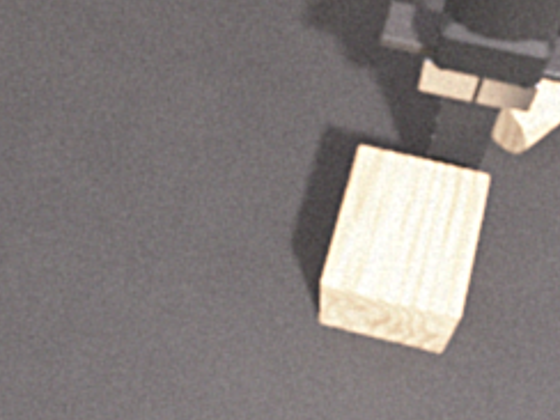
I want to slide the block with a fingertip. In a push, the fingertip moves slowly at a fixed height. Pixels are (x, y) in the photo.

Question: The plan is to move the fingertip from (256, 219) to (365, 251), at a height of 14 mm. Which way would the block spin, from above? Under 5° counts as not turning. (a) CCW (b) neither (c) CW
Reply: b
